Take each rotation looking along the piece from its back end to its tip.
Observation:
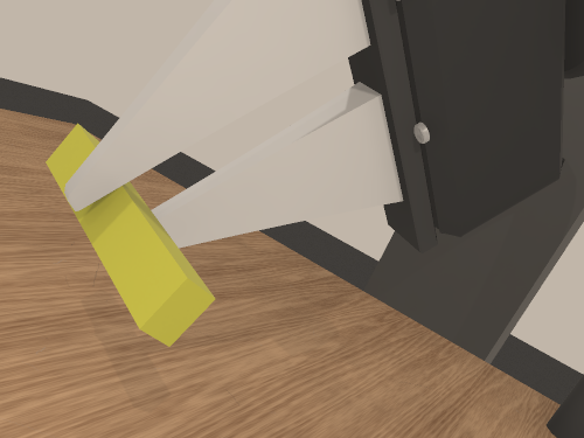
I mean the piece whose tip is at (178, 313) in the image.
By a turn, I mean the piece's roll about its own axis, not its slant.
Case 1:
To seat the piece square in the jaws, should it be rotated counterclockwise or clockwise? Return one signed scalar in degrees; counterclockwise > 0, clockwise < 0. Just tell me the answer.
+18
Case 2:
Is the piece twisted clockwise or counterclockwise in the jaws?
Clockwise
